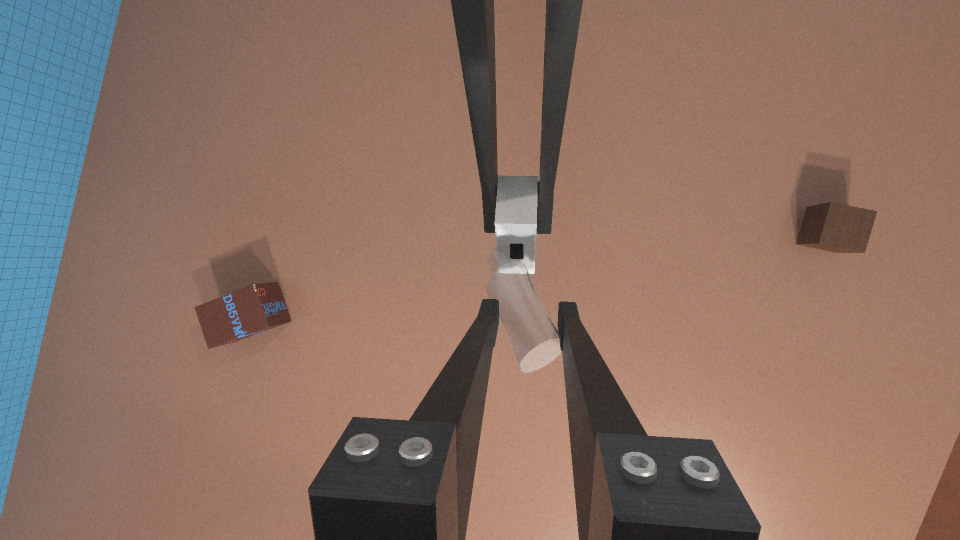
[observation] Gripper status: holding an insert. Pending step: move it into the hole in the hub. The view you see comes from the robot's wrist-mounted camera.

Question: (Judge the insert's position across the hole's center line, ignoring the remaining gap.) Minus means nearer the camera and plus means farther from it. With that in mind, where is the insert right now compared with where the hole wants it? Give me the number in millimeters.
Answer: +1 mm
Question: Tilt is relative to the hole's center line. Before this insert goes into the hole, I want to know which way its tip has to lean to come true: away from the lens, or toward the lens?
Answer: Toward the lens
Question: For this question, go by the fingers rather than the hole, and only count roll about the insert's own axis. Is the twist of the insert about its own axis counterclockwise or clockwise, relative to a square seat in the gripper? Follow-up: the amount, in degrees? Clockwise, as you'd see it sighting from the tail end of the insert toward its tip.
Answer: clockwise, 14.0°
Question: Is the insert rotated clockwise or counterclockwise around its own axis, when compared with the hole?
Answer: clockwise
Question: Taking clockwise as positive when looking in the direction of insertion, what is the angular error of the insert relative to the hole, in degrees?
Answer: 14.2°
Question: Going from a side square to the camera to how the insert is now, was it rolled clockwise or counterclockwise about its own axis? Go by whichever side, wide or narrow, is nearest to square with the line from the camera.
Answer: clockwise
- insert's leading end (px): (494, 255)
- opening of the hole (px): (516, 251)
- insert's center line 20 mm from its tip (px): (513, 296)
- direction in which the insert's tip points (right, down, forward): [-0.34, -0.78, 0.53]
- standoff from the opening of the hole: 1 mm
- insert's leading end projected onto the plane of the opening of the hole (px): (494, 252)
